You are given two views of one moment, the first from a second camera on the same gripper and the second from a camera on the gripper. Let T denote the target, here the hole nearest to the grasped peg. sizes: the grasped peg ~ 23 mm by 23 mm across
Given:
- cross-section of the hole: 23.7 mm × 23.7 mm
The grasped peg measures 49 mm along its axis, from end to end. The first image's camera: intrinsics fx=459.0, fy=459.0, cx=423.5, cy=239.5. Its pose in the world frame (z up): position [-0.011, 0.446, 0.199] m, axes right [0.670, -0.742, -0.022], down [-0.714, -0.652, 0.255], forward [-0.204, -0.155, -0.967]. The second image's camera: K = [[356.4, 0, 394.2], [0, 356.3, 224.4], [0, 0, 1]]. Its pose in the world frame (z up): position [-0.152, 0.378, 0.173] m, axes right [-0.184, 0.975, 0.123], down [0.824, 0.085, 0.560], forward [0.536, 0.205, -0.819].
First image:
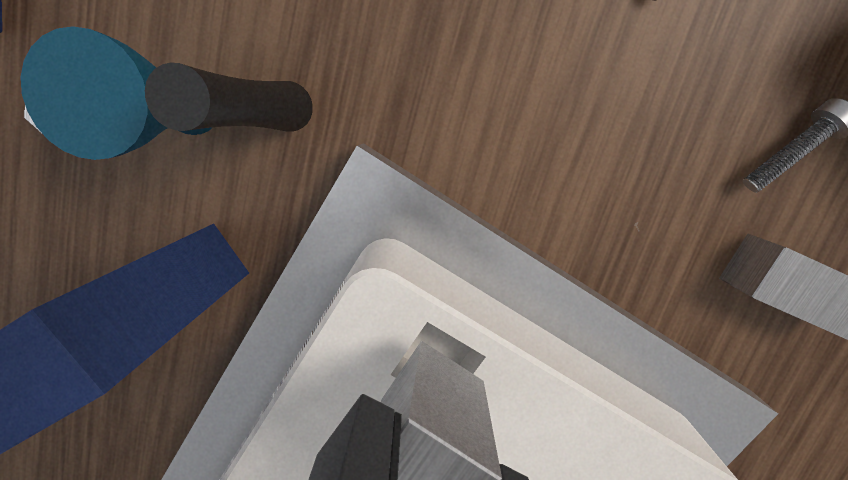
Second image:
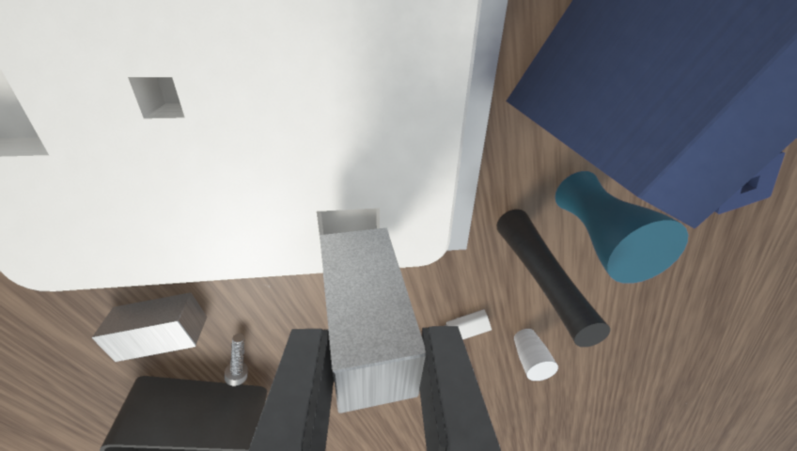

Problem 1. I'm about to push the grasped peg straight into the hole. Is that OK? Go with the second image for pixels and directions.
No. Tilt the grasped peg's rear end 5.9° left and 6.1° closer to the camera, pivoting on its leading end. Move the grasped peg 1.4 mm left and 1.2 mm farther from the camera. Then slide it straight in.
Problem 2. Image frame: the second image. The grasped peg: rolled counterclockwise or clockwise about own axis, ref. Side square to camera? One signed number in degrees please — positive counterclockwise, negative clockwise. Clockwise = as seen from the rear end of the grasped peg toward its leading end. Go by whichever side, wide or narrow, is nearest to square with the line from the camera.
-6.2
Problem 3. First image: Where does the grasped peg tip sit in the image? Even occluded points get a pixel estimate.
(432, 389)
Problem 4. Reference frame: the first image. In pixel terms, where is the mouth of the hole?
(437, 365)
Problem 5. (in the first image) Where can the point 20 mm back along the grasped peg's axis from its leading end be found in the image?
(429, 421)
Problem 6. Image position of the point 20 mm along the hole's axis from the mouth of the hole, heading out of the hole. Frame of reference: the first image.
(438, 400)
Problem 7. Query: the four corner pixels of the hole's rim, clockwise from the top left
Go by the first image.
(427, 321), (486, 356), (447, 407), (390, 374)
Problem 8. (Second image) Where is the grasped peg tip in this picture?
(354, 254)
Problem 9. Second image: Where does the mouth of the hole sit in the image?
(349, 235)
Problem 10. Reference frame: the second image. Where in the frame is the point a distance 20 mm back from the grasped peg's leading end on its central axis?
(363, 297)
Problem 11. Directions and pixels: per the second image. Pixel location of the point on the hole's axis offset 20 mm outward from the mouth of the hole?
(351, 268)
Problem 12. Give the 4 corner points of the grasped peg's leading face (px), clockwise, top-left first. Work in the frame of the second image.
(320, 235), (385, 227), (383, 270), (326, 278)
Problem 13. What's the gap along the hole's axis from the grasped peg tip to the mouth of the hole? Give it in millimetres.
13.7 mm
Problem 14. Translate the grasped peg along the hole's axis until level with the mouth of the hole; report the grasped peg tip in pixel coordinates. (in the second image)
(353, 232)
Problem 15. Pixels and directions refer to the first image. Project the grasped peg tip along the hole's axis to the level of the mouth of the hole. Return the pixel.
(432, 366)
